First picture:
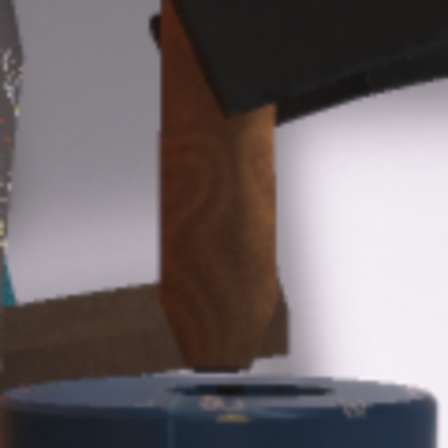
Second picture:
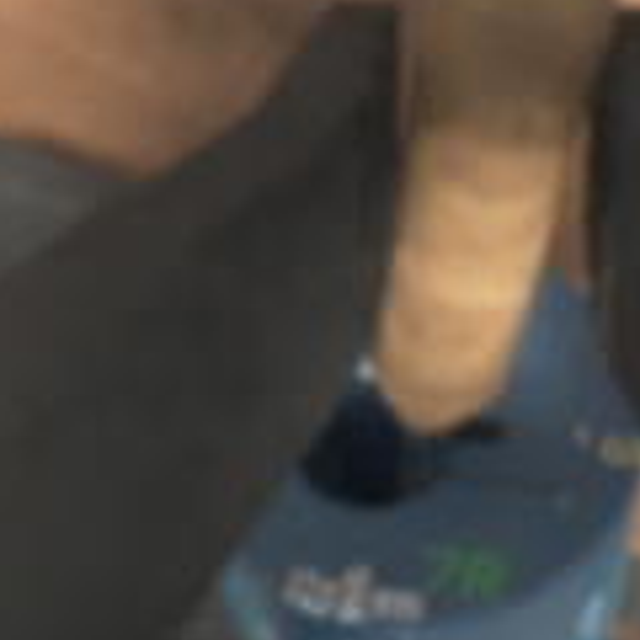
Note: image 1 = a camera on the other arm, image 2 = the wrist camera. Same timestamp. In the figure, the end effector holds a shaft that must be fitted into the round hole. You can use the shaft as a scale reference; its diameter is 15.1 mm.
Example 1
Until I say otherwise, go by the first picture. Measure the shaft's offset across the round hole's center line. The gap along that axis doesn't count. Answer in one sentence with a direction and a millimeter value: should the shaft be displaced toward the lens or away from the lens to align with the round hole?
It should be displaced 5.7 mm toward the lens.
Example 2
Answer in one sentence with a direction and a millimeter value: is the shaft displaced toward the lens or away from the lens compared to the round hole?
It is displaced 5.7 mm away from the lens.
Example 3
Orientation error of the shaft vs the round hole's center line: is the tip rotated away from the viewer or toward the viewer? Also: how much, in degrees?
toward, 9 deg
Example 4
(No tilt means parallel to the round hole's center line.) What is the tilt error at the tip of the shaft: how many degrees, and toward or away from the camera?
9° toward the camera
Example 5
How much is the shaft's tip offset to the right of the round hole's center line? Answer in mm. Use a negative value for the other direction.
-3.8
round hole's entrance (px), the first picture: (250,390)
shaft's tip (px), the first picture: (219,370)
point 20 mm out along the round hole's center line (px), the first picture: (250,224)
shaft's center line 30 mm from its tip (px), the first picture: (217,145)
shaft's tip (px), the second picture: (427,402)
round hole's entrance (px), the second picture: (372,432)
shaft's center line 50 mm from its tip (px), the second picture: (502,83)
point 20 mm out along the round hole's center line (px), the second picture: (360,327)
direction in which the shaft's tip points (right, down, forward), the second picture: [-0.16, 0.74, 0.66]
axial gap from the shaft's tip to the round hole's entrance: 2.1 mm
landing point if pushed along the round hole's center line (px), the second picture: (427,412)
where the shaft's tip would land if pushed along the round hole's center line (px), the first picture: (219,386)
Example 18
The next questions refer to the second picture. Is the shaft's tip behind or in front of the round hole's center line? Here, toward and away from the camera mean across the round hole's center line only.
behind
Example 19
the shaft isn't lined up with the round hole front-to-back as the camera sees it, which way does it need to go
forward, toward the camera
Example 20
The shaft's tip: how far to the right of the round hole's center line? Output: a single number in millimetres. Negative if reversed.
6.5
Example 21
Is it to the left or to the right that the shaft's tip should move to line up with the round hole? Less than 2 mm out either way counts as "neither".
left
